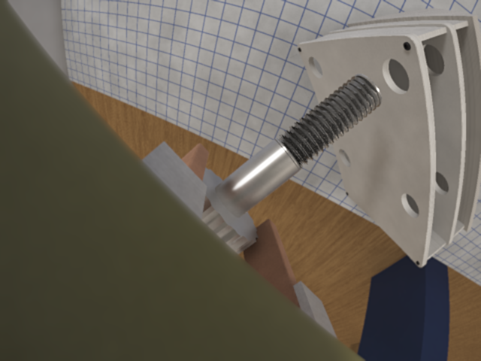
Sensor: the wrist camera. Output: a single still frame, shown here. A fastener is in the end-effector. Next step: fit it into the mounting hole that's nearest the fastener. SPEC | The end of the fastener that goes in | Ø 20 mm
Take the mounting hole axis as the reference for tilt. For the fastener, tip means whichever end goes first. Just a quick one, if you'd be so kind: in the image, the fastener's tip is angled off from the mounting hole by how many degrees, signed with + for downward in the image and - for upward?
-11°

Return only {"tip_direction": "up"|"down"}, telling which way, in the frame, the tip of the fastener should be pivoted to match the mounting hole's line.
{"tip_direction": "down"}

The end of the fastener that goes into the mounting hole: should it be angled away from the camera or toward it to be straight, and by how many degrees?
Away from the camera, 7°

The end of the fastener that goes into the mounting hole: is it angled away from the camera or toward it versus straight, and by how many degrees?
Toward the camera, 7°
